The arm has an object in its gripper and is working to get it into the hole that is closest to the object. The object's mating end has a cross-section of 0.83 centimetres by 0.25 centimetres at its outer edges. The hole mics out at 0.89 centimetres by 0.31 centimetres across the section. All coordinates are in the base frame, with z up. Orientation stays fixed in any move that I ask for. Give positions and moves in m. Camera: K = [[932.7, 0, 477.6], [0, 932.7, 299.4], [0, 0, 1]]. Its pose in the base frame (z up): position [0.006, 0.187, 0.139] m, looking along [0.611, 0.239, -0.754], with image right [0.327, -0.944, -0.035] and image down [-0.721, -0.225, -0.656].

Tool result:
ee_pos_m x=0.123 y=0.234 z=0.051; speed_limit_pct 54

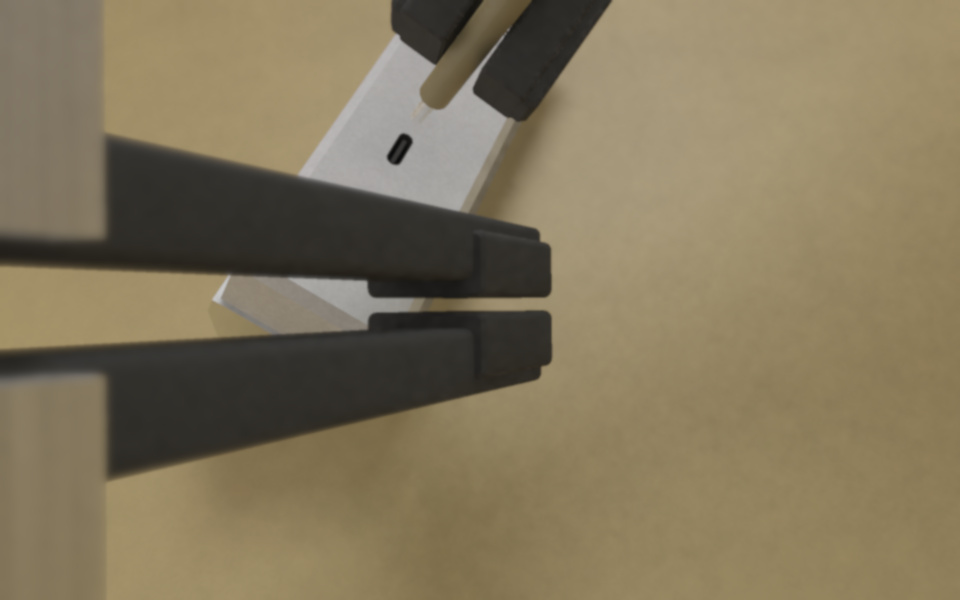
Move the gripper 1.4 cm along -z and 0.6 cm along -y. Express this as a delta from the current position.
x=0.000 y=-0.006 z=-0.014
